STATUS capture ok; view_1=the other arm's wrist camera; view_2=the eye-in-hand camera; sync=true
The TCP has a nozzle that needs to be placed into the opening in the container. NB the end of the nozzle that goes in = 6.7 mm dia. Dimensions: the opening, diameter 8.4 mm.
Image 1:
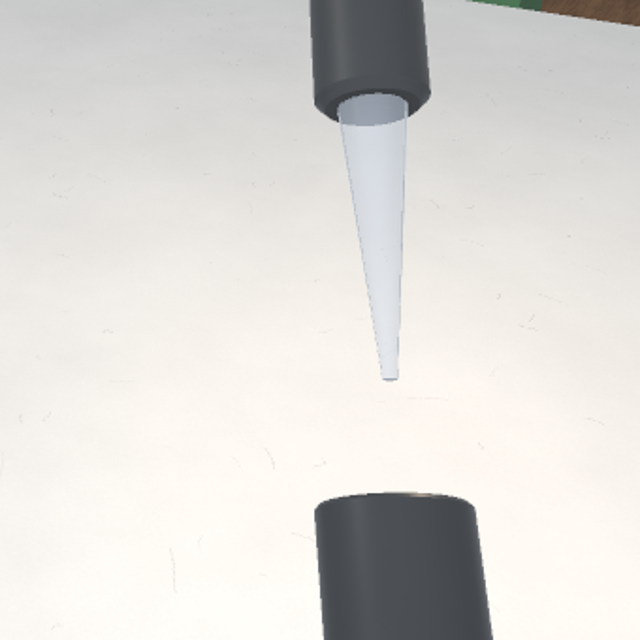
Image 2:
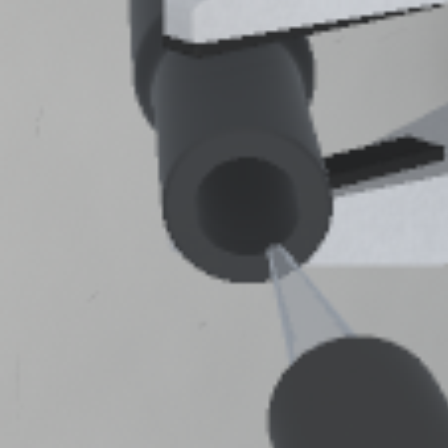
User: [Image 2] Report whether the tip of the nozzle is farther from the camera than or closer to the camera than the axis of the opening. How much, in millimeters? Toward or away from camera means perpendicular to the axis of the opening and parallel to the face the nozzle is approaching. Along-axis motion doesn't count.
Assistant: 0.3 mm closer

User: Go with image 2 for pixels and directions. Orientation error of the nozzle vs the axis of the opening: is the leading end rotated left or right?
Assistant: Left

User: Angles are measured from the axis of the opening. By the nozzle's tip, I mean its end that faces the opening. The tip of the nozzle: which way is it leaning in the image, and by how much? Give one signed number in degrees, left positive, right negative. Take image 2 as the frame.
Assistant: 6°
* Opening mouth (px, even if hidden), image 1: x=392, y=505
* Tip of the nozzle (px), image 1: x=390, y=379
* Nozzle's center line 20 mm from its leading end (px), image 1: x=376, y=175
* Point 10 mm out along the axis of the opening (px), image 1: x=380, y=395
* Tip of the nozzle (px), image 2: x=276, y=253
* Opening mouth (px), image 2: x=247, y=206
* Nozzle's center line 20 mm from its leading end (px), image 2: x=329, y=364
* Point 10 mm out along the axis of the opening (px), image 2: x=255, y=255
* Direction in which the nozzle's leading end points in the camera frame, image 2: [0.00, -0.17, 0.98]
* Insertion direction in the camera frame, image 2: [0.10, -0.19, 0.98]
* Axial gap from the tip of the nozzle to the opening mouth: 11.1 mm
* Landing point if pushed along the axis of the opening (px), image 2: x=265, y=199
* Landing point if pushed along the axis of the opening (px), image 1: x=403, y=503

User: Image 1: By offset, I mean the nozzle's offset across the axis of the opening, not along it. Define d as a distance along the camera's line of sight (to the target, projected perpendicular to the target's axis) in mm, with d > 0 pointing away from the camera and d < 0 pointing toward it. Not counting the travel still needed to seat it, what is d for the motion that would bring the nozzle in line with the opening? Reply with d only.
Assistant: 1.3

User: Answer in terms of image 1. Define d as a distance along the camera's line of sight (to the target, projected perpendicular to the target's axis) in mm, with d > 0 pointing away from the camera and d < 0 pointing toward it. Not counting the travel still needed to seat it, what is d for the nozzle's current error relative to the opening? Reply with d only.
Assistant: -1.3

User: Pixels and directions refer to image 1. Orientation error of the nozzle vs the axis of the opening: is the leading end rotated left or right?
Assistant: Left

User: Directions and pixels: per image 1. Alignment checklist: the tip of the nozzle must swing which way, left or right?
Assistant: right

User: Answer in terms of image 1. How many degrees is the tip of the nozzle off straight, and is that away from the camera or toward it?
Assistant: 5°, away from the camera
